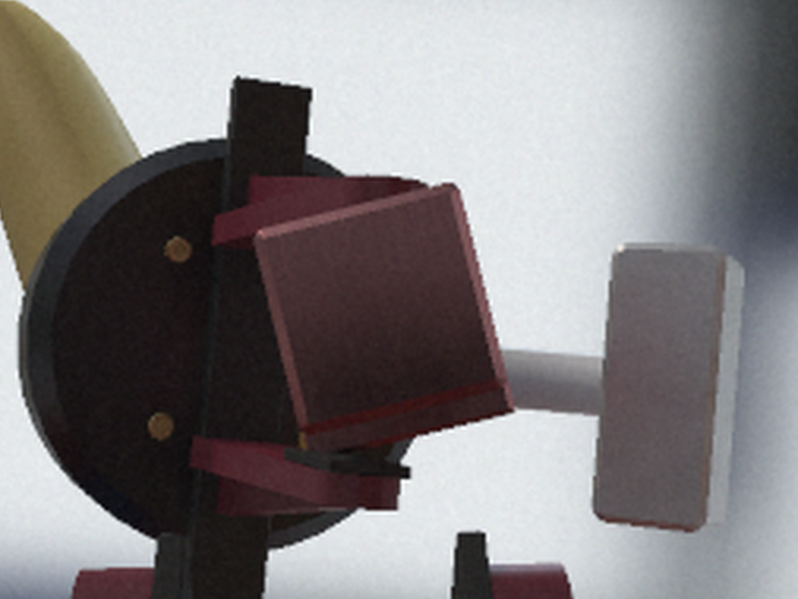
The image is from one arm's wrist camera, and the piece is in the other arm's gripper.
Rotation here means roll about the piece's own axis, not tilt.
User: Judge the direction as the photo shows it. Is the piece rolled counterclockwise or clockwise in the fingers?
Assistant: counterclockwise
